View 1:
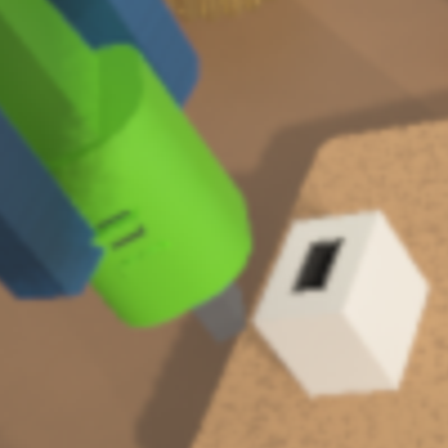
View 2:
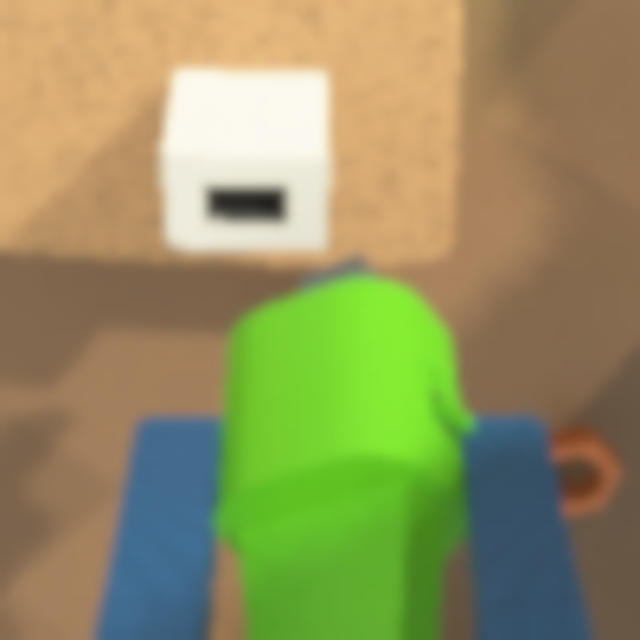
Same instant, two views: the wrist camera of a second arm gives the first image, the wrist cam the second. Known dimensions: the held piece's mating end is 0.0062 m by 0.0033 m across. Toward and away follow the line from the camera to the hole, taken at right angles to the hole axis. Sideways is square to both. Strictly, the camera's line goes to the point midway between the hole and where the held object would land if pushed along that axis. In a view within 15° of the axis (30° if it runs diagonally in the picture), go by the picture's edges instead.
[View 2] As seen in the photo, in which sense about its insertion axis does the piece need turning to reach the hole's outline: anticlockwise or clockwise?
clockwise

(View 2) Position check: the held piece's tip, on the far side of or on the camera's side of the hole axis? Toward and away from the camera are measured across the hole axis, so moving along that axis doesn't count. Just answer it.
Far side

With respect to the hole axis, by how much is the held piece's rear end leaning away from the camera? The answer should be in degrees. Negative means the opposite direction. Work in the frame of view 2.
0

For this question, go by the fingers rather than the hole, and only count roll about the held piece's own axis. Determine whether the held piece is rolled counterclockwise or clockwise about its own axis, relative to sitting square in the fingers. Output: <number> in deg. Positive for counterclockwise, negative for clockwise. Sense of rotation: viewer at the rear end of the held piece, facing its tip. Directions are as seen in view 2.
+29

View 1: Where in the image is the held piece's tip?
(230, 317)

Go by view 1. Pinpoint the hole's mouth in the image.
(317, 265)

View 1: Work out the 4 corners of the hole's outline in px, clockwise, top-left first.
(311, 243), (342, 239), (323, 288), (292, 291)

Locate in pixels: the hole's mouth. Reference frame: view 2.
(246, 204)

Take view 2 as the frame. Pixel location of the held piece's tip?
(339, 275)

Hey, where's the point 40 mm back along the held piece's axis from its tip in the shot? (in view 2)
(342, 603)

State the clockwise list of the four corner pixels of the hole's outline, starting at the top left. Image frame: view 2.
(206, 186), (285, 188), (285, 221), (208, 219)

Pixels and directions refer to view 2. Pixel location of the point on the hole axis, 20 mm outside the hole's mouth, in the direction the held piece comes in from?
(235, 348)

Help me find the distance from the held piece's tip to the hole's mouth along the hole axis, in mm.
2 mm

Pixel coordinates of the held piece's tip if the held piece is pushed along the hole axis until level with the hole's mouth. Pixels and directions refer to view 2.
(339, 259)

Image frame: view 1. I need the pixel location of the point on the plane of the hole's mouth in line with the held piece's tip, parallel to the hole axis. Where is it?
(241, 330)
